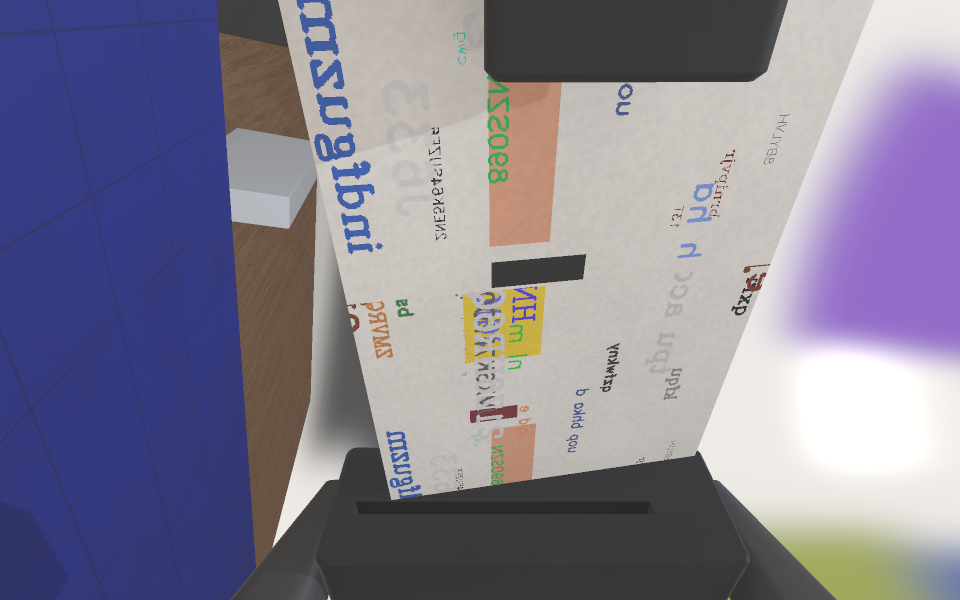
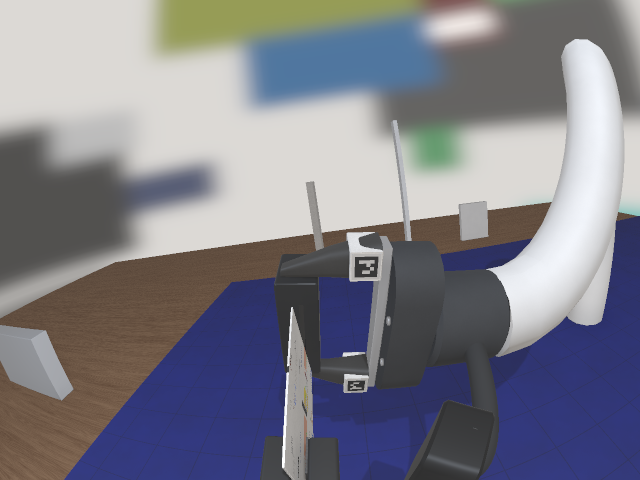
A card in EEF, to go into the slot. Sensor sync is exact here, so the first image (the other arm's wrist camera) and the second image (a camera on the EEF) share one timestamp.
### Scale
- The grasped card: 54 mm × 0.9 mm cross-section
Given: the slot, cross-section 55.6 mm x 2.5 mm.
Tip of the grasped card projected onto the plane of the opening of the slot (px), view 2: (303,331)
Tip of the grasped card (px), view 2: (302,342)
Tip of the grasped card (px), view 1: (548,475)
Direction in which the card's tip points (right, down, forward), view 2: [-0.03, -0.41, 0.91]
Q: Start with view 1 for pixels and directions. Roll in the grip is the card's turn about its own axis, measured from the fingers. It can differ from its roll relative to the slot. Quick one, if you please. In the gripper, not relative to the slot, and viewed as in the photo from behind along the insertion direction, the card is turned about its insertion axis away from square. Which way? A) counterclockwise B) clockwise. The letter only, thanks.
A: A
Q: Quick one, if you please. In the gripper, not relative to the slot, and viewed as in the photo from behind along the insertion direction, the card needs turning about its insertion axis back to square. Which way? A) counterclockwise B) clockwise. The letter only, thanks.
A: B
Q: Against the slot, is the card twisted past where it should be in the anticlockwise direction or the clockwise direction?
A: anticlockwise
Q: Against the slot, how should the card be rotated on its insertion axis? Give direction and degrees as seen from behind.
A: Clockwise 9°
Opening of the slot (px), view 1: (503,507)
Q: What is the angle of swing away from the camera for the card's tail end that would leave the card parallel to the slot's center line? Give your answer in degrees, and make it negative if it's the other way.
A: 2
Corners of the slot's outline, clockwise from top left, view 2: (298,305), (303,305), (307,369), (303,369)
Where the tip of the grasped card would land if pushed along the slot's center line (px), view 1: (544,508)
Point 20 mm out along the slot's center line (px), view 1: (506,435)
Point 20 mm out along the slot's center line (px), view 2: (301,364)
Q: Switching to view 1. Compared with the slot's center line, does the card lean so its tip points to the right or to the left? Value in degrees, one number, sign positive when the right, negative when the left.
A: 1
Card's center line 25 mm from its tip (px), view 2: (301,376)
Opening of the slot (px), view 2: (303,340)
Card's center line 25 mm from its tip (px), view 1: (559,370)
